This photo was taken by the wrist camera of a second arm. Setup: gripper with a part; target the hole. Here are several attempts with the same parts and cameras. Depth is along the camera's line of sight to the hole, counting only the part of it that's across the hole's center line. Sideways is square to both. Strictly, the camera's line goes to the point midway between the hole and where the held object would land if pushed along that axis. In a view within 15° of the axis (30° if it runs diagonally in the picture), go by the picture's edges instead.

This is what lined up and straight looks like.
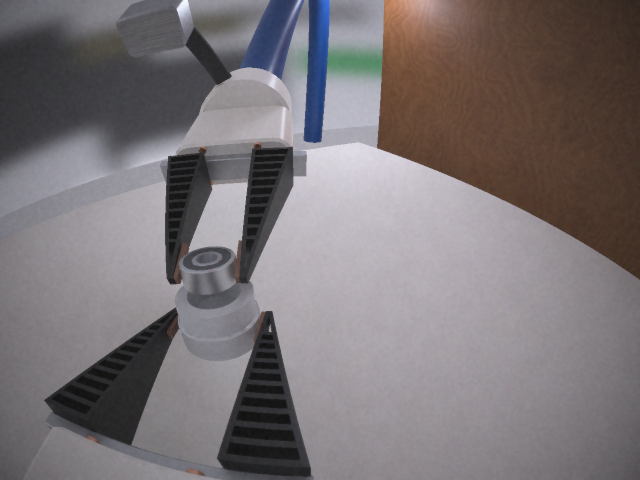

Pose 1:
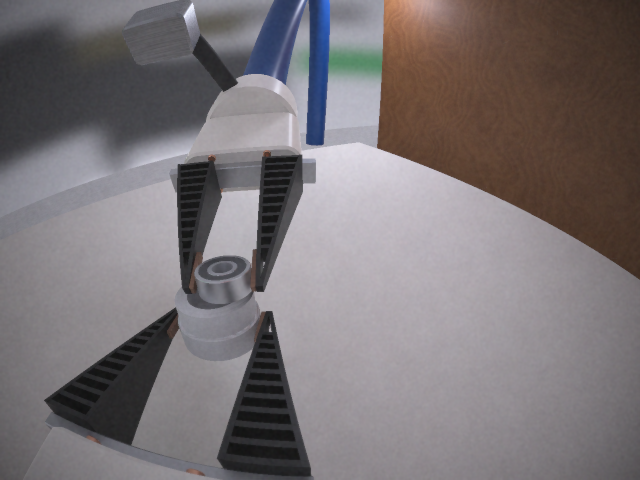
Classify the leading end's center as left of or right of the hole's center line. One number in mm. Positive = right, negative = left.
5.9

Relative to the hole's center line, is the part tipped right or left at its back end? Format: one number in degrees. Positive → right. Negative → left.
-0.7
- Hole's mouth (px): (213, 292)
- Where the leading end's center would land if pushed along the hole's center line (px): (226, 292)

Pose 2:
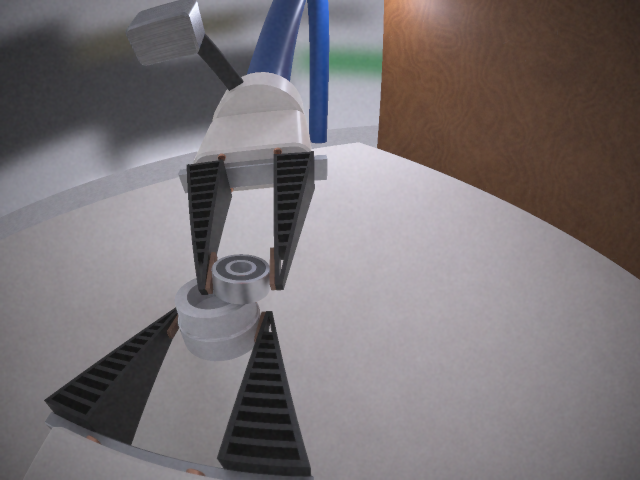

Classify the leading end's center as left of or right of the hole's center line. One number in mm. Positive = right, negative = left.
12.8

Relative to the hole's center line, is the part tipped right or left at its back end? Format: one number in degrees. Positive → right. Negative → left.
5.8
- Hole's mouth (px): (213, 292)
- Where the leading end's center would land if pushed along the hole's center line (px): (242, 292)
